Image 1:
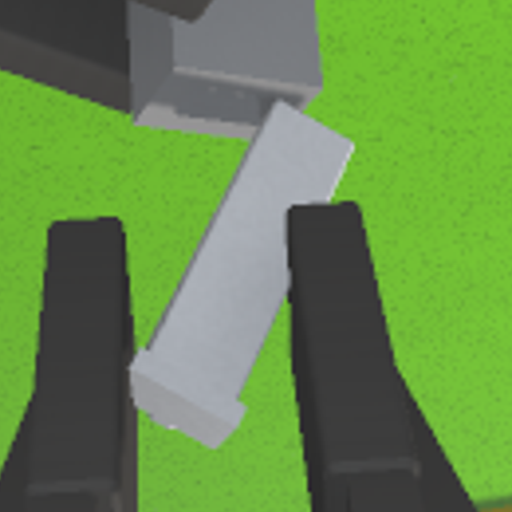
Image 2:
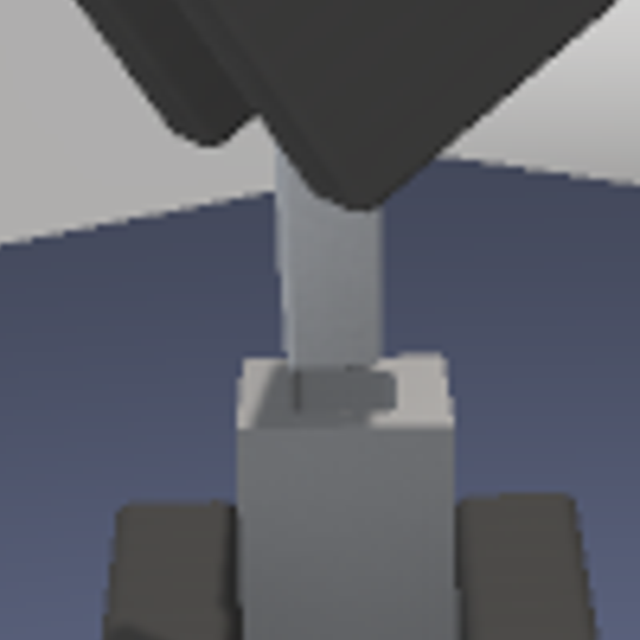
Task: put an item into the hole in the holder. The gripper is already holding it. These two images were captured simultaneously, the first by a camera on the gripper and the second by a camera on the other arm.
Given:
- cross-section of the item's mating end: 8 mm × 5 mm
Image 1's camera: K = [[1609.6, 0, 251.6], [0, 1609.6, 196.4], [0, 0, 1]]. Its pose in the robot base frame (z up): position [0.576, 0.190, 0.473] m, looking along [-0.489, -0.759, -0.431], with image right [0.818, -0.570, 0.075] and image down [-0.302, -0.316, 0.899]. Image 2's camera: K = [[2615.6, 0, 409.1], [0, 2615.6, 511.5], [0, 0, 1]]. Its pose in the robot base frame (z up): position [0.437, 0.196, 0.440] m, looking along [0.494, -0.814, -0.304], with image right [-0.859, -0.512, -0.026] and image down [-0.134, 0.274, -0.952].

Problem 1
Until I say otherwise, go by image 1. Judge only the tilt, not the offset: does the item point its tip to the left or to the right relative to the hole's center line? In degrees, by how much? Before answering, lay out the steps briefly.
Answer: Tip at (307, 133)
20 mm back along its center line: (221, 310)
If it were straight, that would be at (328, 346)
The difference has a component of 103.3 px to the left
At about 12.15 px/mm, that's 103.3 / 12.15 = 8.5 mm
Its back end leans asin(8.5 / 20) = 25° that way, so its tip points to the right
=> 25° right
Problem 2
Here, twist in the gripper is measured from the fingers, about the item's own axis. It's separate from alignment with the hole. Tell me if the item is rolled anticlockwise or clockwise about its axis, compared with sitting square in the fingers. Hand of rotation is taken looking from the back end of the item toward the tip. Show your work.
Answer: Across its tip, its midline runs from (268, 110) to (346, 155)
Square in the fingers, that would run from (265, 120) to (350, 145)
So it's rolled about 22° clockwise
=> clockwise
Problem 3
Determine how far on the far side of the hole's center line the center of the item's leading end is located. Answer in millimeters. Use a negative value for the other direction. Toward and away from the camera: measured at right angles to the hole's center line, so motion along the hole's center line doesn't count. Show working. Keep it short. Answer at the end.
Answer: Image 1: tip at (307, 133), hole at (226, 106)
Image 2: tip at (330, 320), hole at (344, 390)
Let g be the gap along the axis, d the offset away from image 1's camera, and s the offset to the right in image 1
s ≈ 6.9 mm
In image 1 it looks 2.8 mm out along the axis: 0.88 g + 0.47 d - 0.01 s = 2.8
In image 2 it looks -0.7 mm across the axis (right is positive): 0.9 d - 0.43 s = -0.7
Solving: g = 1.9 mm, d = 2.5 mm
=> 2.5
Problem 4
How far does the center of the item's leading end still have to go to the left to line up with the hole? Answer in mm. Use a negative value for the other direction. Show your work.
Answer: Tip at (307, 133), hole at (226, 106)
Gap along the axis ≈ 2.0 mm
Pushed straight in, it lands at (305, 113)
Its miss has a component of 77.9 px to the right
Scale that way ≈ 11.34 px/mm
Offset = 77.9 / 11.34 = 6.9 mm
=> 6.9
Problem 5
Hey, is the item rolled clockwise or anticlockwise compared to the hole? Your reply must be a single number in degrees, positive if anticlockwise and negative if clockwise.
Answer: 3
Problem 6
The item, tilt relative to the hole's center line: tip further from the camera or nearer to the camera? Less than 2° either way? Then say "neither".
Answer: further
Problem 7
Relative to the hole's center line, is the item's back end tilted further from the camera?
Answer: no
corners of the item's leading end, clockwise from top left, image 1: (278, 96), (357, 142), (335, 168), (258, 124)
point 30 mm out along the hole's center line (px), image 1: (251, 438)
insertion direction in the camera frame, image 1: [-0.07, -0.90, 0.42]
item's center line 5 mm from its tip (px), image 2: (328, 249)
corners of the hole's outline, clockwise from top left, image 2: (293, 371), (394, 369), (398, 411), (290, 413)
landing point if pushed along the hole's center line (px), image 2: (331, 356)
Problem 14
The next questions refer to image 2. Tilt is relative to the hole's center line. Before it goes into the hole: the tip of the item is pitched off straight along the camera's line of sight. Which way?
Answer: Away from the lens
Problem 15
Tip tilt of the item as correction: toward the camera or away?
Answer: As correction, the tip should be tilted 28° toward the camera.
